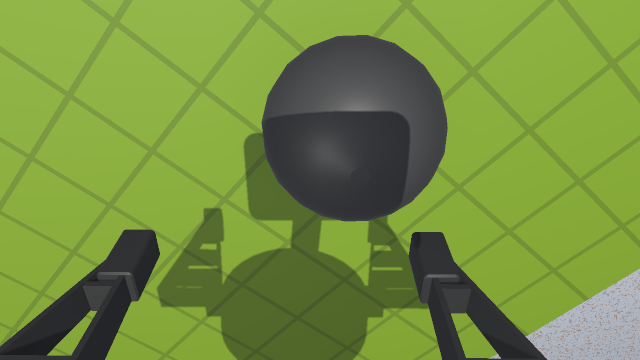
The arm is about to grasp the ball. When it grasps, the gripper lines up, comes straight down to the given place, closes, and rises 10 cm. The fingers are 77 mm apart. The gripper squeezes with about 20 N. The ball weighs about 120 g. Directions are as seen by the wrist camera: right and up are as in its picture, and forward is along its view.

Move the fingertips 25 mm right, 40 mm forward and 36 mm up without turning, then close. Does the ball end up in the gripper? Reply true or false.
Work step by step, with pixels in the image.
Open fingertips: (257, 137) and (451, 138)
Their height above the table: 42 mm
Way in: clear.
The fingers overlap it by 31 mm from their tips.
Width at the pads: 71 mm
Once gripped, the pads press on it about 10° from head-on.
Weight: about 120 g
Center of mass: (353, 130), 1 mm horizontally from the middle of where it's gripped
The pads can hold that.
Answer: true

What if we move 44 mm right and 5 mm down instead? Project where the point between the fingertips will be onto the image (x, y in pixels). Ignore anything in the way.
(429, 259)

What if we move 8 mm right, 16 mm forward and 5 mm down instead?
(309, 250)

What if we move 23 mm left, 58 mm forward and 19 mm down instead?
(241, 267)

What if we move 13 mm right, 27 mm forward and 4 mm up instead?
(324, 222)

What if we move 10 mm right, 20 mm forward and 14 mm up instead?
(316, 195)

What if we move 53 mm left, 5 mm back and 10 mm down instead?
(103, 279)

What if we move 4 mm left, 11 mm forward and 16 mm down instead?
(273, 287)

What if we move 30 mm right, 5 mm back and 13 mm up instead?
(385, 202)
